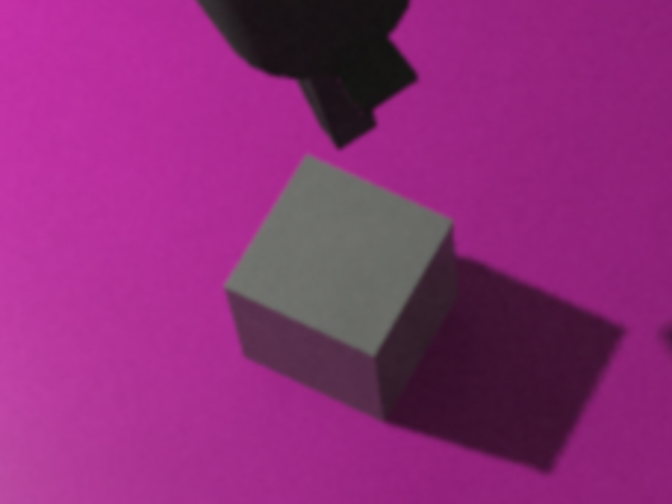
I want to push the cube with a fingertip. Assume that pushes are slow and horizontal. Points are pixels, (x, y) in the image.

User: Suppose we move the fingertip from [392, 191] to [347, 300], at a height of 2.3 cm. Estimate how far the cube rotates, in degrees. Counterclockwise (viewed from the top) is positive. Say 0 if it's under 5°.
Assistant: 0
